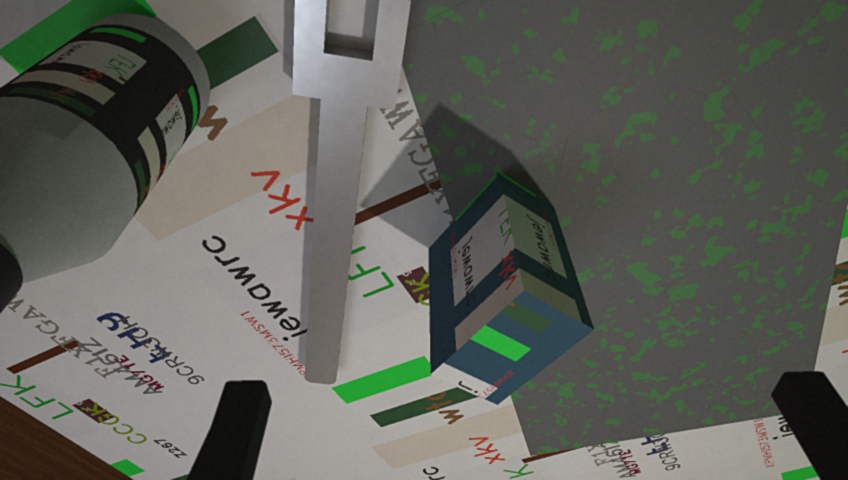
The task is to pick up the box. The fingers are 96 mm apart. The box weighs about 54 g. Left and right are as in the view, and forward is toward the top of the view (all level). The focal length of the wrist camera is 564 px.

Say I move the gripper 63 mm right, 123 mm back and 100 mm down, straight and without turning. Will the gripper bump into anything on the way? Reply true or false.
true

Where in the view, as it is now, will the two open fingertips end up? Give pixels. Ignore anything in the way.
(495, 377) and (702, 373)
